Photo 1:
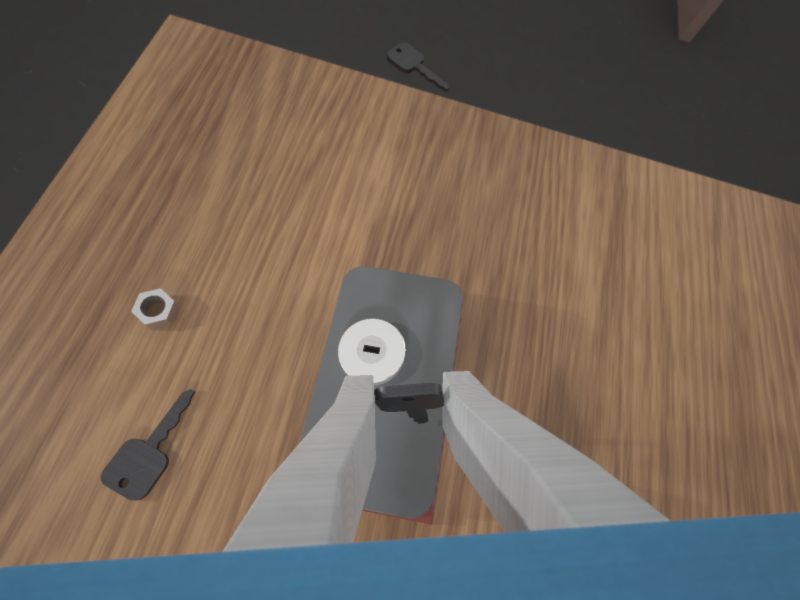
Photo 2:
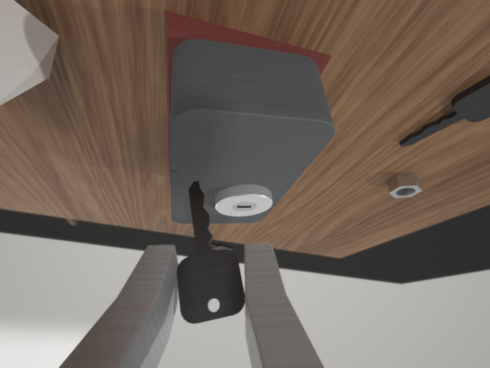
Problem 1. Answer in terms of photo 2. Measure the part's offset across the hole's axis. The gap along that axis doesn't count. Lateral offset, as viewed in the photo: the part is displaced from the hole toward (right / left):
Left

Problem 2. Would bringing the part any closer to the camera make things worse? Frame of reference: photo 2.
Yes

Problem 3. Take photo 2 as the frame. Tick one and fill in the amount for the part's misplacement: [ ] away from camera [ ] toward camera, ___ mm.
Toward camera, 28.8 mm

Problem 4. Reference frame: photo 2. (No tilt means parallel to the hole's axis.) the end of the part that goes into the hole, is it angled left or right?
left

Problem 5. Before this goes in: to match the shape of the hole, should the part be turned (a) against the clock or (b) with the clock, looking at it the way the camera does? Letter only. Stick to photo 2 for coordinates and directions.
b
